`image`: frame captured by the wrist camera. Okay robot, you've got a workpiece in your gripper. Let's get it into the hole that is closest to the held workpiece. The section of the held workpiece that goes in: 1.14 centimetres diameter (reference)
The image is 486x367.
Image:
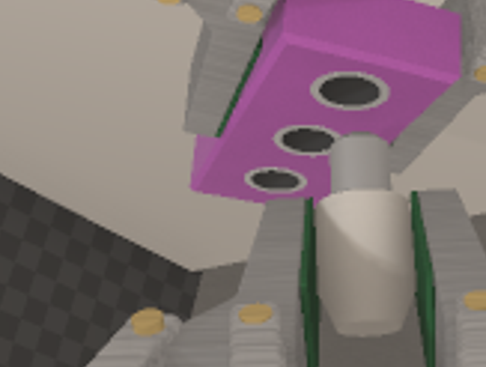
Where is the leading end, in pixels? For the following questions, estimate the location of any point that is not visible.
(358, 140)
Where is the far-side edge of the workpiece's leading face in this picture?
(358, 149)
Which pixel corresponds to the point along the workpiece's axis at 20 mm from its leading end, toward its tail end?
(364, 238)
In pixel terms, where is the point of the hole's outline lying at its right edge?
(380, 92)
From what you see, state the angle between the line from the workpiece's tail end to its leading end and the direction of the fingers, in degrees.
43
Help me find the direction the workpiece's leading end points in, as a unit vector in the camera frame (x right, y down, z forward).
[-0.05, -0.94, 0.35]
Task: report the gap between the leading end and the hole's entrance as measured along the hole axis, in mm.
10.3
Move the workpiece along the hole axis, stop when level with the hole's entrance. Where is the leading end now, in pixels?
(360, 93)
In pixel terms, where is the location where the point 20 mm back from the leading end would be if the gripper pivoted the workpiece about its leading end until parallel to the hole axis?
(354, 238)
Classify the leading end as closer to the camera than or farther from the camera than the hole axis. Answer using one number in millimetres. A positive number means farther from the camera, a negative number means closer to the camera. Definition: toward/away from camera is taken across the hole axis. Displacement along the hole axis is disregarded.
0.8
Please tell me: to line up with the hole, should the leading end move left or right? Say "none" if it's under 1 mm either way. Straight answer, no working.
Left
